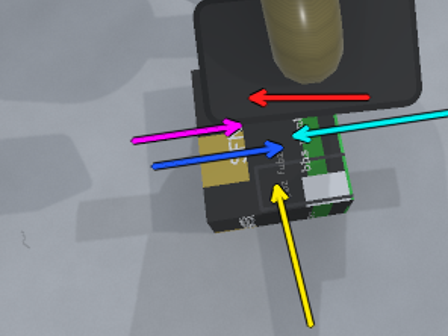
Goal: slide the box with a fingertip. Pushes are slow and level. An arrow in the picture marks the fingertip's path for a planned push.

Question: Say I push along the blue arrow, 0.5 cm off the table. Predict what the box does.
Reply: It slides along with almost no turn.
